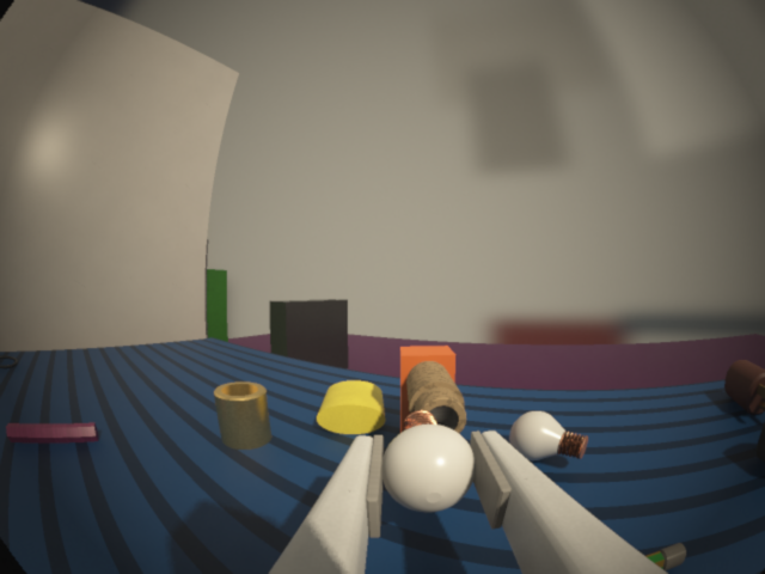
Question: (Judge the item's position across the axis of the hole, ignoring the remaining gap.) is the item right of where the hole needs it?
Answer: no

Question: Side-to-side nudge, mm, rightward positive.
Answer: 7.7 mm

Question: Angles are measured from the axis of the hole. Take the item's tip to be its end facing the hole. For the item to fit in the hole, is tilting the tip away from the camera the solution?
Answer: Yes
